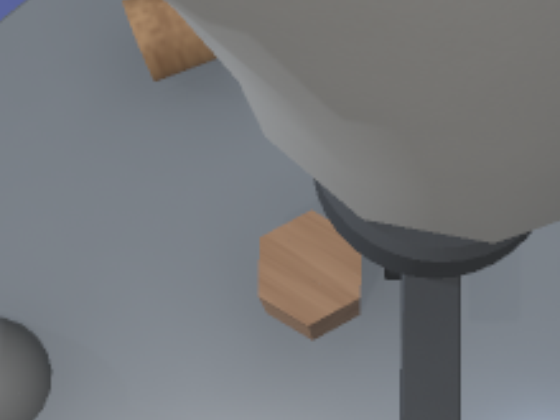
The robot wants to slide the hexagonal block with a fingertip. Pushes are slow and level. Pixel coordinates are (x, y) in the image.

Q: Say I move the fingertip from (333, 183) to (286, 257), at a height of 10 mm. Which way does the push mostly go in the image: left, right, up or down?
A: down

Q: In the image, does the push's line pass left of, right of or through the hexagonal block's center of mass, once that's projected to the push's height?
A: Left of it

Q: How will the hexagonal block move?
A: It slides, and turns counterclockwise by about 35° (seen from above).
